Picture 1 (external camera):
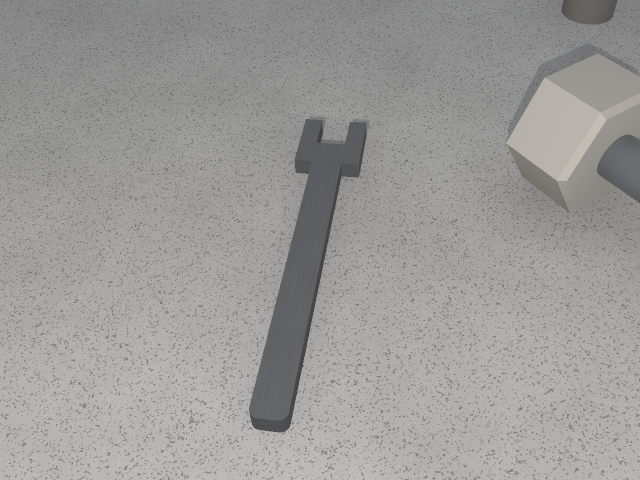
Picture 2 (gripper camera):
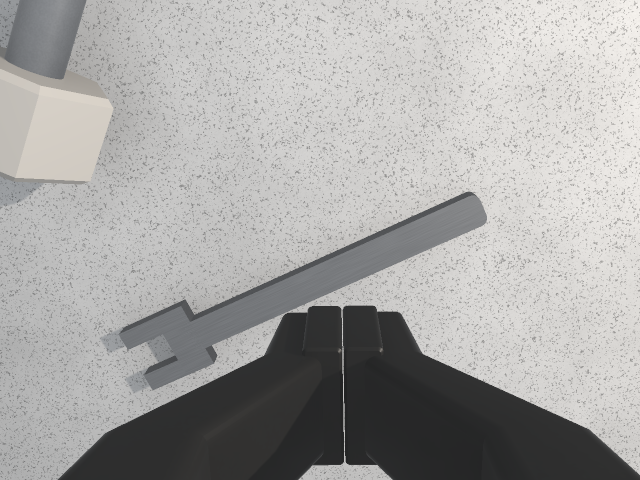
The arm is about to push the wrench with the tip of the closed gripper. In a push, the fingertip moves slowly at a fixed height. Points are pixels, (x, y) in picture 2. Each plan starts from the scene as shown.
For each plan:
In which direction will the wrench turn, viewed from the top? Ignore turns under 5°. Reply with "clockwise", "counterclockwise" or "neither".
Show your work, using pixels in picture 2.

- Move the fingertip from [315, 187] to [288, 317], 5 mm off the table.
Center of mass: [286, 292]
Looking along the push, its line passes 3 mm left of the center of mass.
The fingertip meets that side 37° from head-on, so it slides along it, and the force ends up left of the center of mass.
That turns it clockwise.
Answer: clockwise

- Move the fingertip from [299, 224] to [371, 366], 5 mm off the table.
Center of mass: [286, 292]
Looking along the push, its line passes 22 mm left of the center of mass.
Pushing on the left turns it clockwise.
Answer: clockwise

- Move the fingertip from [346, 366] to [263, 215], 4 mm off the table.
Center of mass: [286, 292]
Looking along the push, its line passes 9 mm right of the center of mass.
Pushing on the right turns it counterclockwise.
Answer: counterclockwise
